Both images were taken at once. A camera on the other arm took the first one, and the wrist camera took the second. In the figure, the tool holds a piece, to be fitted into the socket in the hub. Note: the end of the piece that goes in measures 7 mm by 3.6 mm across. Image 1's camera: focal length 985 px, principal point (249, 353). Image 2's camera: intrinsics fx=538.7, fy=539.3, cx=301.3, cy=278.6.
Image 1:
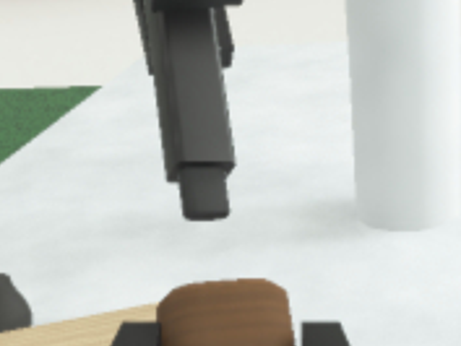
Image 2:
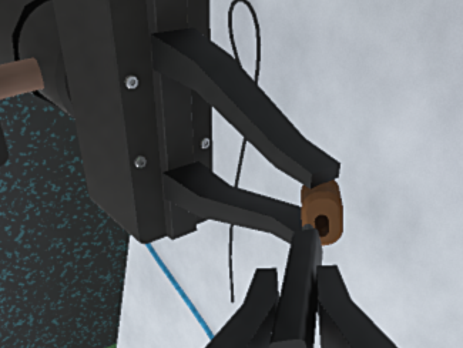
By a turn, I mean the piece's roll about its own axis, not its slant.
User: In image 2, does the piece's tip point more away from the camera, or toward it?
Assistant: away

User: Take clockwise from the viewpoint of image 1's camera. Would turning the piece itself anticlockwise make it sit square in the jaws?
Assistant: yes
